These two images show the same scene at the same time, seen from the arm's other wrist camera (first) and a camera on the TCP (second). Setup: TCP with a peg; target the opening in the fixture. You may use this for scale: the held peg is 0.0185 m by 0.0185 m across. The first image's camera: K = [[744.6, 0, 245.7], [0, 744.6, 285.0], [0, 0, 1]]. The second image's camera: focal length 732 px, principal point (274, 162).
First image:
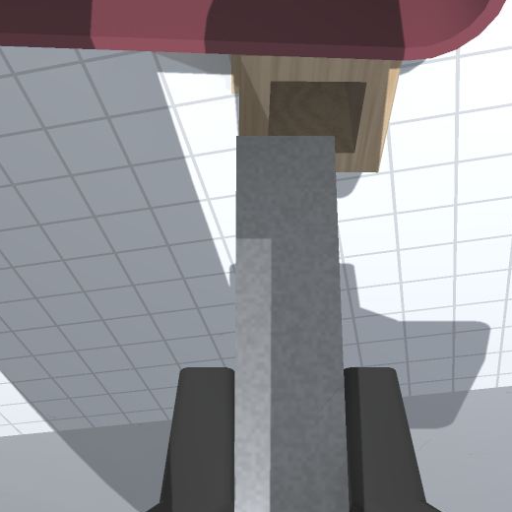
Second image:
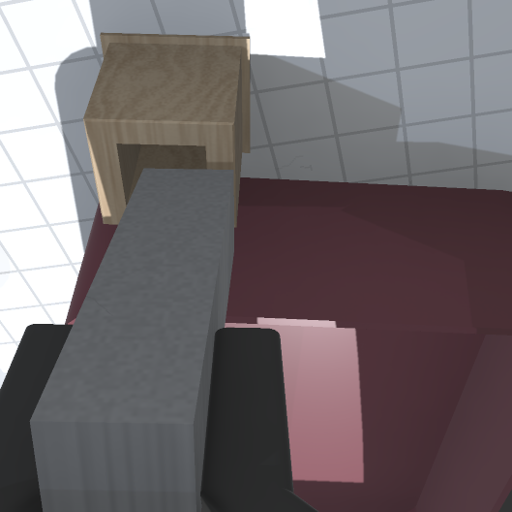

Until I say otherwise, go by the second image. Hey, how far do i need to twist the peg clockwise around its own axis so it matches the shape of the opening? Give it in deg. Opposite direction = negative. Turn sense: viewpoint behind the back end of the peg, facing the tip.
1

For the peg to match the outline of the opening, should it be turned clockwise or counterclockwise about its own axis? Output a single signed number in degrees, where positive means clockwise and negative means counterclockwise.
1

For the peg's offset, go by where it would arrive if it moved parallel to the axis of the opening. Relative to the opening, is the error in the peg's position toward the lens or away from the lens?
Toward the lens

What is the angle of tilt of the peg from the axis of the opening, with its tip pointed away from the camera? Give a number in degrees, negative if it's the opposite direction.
18

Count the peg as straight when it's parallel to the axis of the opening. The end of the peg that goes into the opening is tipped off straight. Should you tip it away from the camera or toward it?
toward

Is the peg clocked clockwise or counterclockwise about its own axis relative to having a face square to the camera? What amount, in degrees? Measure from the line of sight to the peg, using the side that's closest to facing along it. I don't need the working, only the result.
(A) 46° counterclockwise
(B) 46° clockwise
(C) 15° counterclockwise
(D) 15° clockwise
C

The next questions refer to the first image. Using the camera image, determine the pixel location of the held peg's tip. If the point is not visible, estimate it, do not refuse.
(283, 158)

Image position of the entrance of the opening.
(314, 118)

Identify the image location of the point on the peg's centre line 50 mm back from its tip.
(286, 409)

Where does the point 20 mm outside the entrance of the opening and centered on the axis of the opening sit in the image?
(320, 188)

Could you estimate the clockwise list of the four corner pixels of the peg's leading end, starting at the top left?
(236, 135), (334, 135), (324, 179), (237, 179)

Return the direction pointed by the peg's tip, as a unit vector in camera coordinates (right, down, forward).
[0.00, -0.95, 0.31]

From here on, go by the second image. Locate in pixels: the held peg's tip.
(190, 209)

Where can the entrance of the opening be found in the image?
(164, 177)

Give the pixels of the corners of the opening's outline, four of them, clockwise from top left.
(116, 143), (205, 145), (209, 209), (126, 207)

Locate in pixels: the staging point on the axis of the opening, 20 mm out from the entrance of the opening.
(151, 245)

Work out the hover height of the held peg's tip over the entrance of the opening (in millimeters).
11 mm

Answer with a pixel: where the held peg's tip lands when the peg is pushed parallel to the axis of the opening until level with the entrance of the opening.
(195, 175)

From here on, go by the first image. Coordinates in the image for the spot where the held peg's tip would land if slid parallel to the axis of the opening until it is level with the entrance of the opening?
(281, 122)
